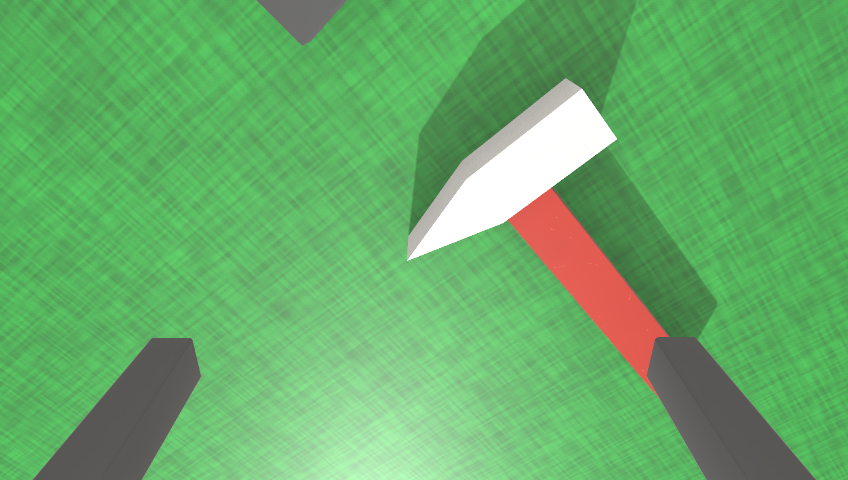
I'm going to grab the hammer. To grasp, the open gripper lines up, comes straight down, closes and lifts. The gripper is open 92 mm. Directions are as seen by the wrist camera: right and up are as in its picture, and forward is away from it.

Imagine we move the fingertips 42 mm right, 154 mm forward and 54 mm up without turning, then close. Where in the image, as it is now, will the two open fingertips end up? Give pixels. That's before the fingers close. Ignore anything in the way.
(416, 179) and (601, 179)

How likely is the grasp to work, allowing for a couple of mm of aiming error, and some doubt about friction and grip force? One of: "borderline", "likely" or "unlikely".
borderline

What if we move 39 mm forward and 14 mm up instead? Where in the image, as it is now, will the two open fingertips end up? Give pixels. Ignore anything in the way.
(258, 276) and (589, 275)

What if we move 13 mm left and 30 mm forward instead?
(197, 331) and (550, 331)
